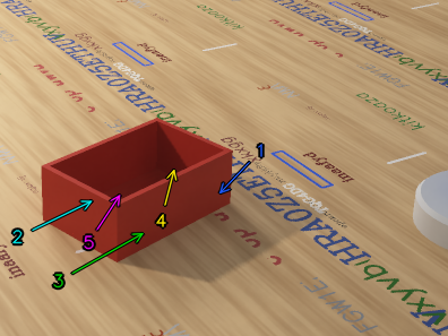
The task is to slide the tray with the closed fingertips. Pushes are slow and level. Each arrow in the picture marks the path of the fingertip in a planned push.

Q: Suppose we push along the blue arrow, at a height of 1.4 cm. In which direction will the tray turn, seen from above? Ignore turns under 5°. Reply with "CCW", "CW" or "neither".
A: CW
